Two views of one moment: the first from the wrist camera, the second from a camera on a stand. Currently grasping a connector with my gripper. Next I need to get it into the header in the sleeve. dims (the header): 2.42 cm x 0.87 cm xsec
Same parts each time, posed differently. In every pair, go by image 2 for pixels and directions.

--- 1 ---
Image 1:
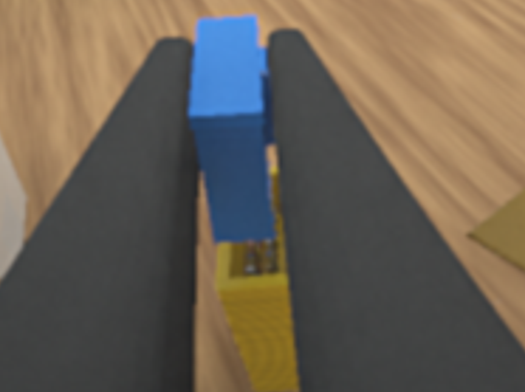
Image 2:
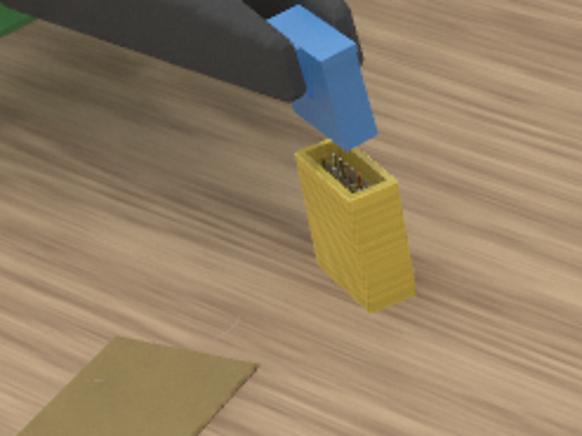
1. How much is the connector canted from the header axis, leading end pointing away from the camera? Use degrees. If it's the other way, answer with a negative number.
+3
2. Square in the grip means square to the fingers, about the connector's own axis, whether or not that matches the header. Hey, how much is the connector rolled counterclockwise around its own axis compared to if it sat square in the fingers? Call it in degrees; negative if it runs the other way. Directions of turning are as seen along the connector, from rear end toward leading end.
0
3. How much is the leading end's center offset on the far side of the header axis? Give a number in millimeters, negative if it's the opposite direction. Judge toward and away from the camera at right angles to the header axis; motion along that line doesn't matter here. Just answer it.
+2.1
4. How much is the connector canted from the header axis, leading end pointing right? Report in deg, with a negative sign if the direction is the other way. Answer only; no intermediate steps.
+5
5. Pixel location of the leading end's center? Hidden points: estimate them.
(336, 124)
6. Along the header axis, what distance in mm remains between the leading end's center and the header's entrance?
9.5 mm

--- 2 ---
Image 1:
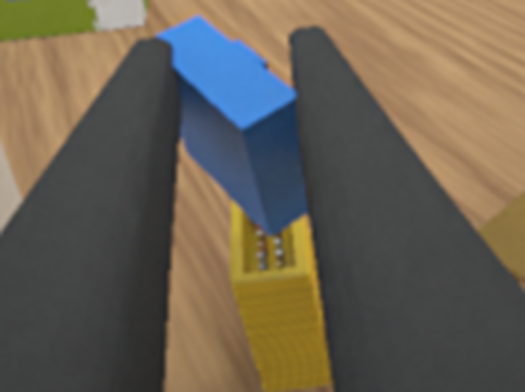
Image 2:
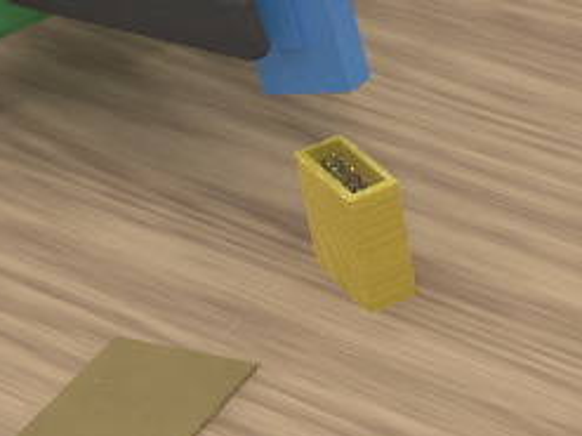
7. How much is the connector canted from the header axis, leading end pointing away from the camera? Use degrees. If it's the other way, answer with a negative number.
-11
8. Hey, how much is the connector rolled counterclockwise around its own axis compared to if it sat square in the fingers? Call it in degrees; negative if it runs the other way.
+32
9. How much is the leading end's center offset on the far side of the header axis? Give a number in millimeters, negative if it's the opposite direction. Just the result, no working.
+7.8
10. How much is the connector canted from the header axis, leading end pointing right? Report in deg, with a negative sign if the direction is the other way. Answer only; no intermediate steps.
+4
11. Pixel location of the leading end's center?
(317, 87)
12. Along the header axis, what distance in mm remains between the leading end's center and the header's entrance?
16.4 mm

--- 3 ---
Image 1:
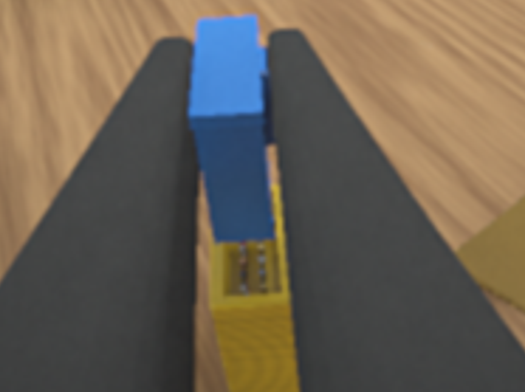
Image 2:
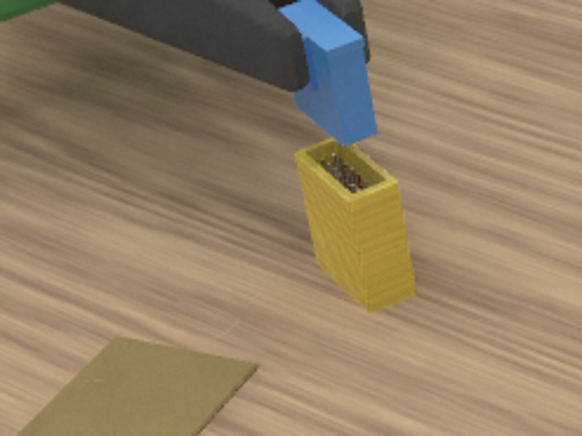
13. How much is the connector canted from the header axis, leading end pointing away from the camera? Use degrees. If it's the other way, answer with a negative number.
0
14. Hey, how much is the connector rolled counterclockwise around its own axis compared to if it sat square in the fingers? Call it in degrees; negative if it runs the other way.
0
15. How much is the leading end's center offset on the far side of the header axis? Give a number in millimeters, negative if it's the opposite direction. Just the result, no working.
0.0
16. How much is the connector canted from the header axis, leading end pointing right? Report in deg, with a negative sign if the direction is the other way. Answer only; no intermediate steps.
0
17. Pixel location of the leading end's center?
(336, 120)
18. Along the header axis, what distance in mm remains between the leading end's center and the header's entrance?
11.5 mm

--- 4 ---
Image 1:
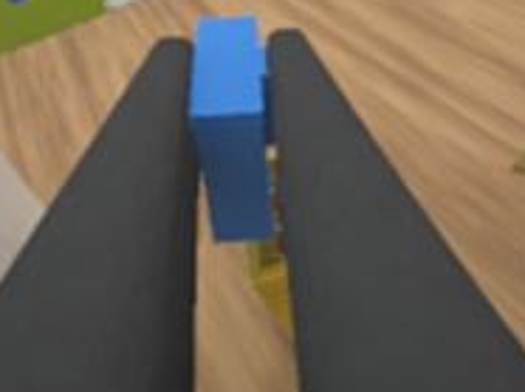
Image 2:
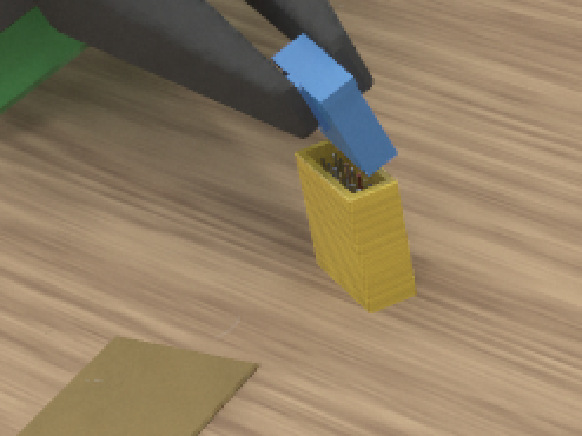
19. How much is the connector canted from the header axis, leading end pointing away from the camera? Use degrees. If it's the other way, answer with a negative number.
+8
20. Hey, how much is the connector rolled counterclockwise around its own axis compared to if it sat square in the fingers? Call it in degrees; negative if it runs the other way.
0
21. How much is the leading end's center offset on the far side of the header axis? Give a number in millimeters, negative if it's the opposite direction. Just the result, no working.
+0.2
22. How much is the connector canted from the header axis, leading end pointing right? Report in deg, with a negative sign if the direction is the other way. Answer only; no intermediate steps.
+18
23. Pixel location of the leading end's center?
(360, 144)
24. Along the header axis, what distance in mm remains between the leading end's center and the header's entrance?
4.6 mm

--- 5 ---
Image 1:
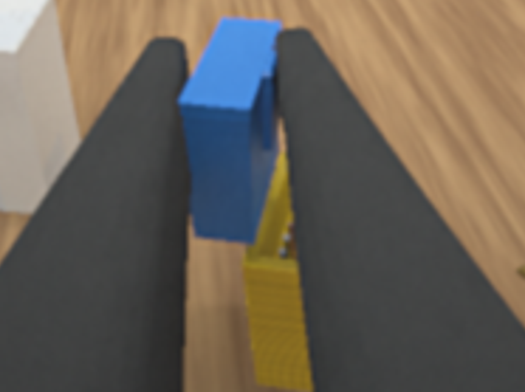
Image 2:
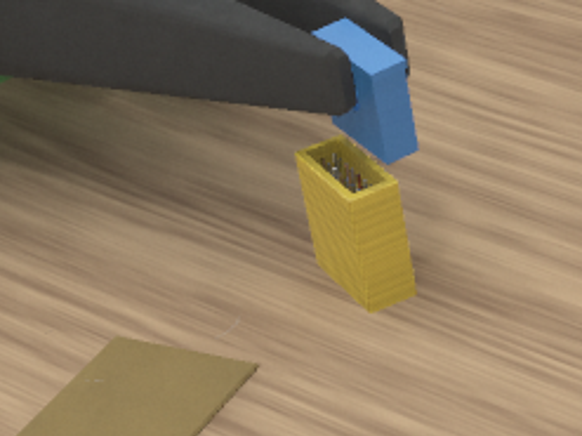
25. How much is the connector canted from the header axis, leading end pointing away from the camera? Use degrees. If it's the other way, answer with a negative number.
+3
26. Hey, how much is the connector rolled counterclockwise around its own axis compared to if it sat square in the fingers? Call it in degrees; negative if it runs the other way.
-11
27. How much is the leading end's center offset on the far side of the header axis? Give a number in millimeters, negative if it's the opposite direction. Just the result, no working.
+5.1
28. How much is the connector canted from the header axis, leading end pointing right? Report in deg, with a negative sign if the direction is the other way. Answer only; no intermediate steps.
+1
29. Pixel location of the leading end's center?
(375, 137)
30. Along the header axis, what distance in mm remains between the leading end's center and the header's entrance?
2.9 mm

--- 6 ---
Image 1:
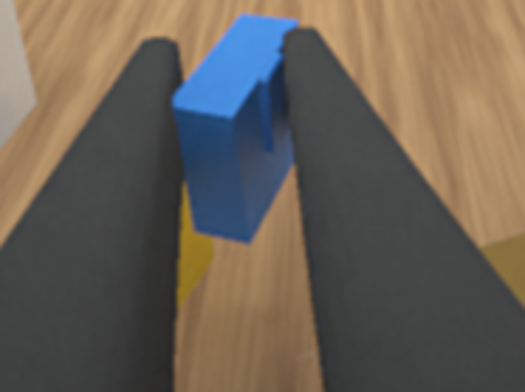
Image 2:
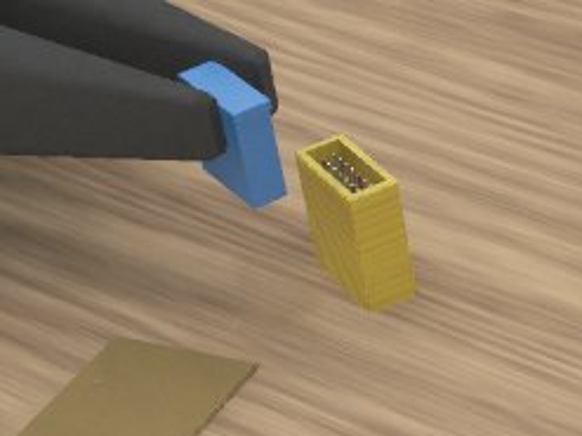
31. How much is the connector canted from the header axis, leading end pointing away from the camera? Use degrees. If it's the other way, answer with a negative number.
0
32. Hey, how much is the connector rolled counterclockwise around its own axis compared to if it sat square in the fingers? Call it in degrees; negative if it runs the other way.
-22
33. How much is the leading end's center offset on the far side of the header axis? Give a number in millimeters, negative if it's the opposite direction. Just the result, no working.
-8.4
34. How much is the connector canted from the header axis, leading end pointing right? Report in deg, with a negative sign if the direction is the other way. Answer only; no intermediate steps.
0
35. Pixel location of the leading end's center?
(244, 182)
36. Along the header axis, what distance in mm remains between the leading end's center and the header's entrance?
5.3 mm
